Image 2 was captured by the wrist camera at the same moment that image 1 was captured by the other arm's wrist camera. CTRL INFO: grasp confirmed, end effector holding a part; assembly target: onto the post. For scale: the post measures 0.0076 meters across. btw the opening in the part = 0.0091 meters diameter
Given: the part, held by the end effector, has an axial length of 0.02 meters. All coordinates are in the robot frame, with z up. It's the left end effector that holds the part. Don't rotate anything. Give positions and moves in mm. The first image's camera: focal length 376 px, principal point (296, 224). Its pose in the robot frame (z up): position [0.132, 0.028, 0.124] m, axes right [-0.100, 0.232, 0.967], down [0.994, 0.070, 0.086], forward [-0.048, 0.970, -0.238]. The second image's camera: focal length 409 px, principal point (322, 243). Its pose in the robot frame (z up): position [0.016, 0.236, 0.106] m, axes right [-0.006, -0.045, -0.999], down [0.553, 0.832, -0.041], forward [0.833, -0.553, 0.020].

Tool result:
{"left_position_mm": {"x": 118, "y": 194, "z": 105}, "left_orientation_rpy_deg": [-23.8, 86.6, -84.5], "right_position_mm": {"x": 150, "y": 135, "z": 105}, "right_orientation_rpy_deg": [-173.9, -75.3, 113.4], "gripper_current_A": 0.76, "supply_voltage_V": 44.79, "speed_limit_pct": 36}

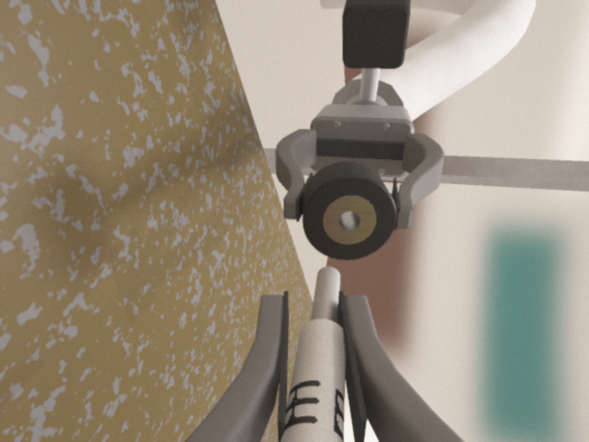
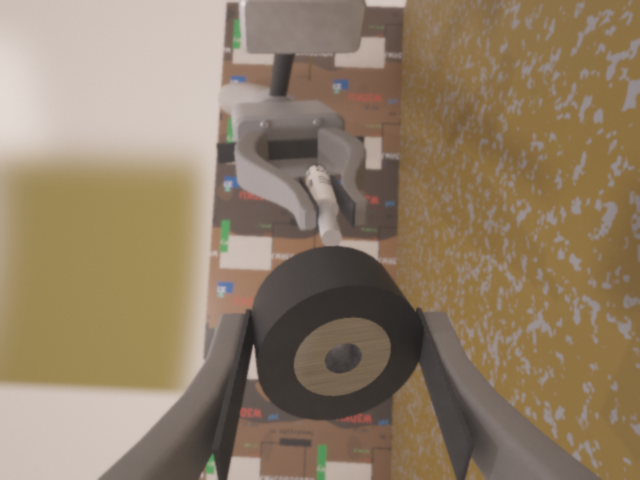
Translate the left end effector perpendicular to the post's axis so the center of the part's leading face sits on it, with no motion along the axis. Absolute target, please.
{"x": 118, "y": 193, "z": 98}
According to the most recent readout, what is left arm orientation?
[-23.8, 86.6, -84.5]
